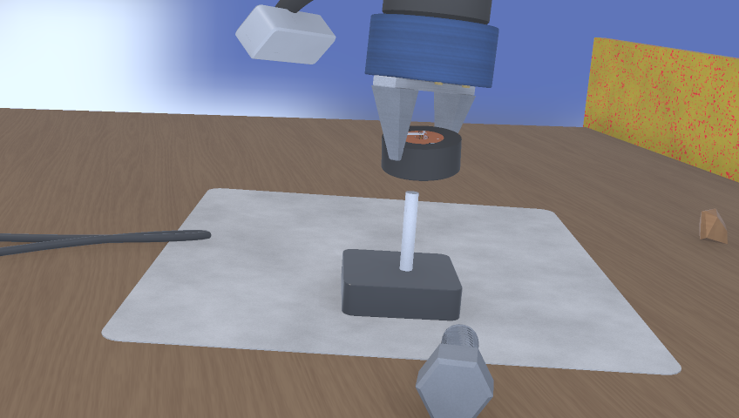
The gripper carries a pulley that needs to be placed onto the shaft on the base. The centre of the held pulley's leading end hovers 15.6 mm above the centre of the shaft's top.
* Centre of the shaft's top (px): [412, 192]
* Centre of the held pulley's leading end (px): [420, 167]
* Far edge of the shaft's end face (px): [412, 191]
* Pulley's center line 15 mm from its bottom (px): [421, 145]
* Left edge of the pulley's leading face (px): [381, 166]
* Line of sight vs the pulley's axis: 71°
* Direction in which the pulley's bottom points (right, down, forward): [-0.01, 0.93, 0.37]
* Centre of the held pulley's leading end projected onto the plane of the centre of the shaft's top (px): [418, 192]
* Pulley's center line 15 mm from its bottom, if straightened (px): [422, 144]
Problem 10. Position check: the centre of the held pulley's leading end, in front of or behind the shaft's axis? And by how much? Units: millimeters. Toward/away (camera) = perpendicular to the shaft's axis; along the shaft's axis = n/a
Unclear from this view: somewhere between 5.0 mm in front and 7.0 mm behind. A closer look or another angle would help.
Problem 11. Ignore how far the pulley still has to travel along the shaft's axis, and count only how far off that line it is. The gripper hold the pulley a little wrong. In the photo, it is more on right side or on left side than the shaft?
Right side
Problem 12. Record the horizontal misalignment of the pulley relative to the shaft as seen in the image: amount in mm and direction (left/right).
4.0 mm right
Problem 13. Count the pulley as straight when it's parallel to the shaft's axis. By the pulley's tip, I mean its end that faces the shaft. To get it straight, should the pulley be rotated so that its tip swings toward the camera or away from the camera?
Toward the camera
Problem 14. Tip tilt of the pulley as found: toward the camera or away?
As found, the tip is tilted 8° away from the camera.
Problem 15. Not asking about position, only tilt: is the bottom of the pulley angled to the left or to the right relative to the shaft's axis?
Right
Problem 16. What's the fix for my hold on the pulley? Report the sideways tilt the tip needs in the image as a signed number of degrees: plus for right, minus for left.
-3°
